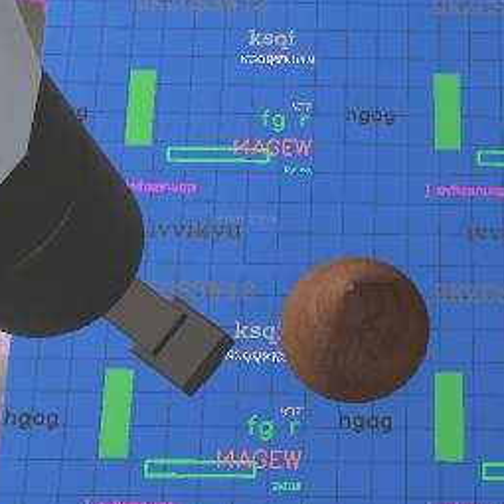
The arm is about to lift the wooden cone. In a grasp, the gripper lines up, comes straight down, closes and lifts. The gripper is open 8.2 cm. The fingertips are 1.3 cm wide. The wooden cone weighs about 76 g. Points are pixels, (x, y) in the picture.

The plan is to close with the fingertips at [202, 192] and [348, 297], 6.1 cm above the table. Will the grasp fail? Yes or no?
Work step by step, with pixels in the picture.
Way in: a finger hits the wooden cone at [347, 290].
Answer: Yes
